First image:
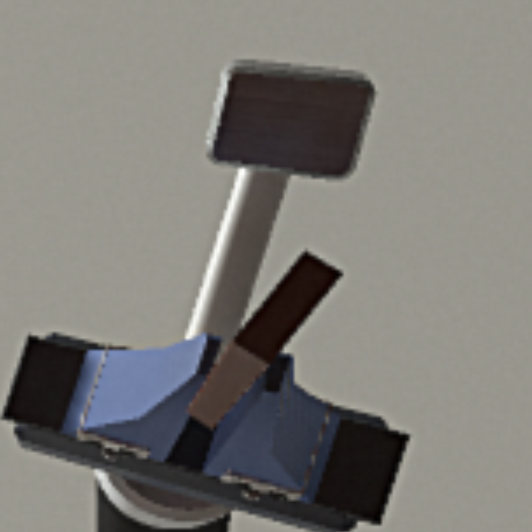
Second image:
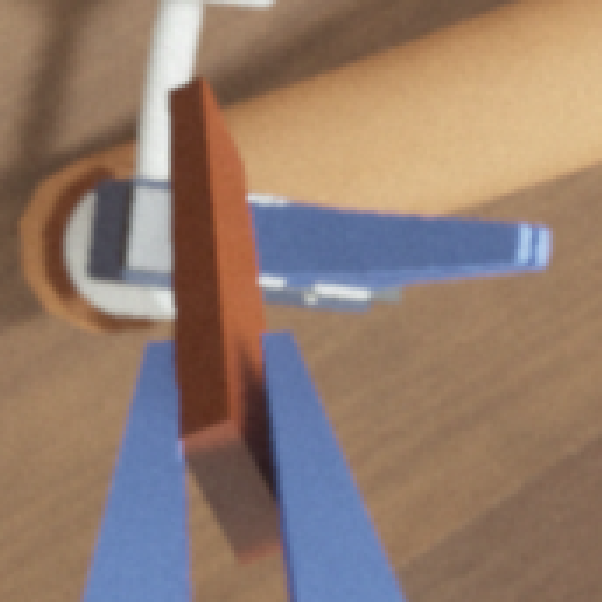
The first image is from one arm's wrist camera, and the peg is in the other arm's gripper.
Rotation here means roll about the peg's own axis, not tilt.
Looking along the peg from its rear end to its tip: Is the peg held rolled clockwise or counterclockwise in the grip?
Counterclockwise
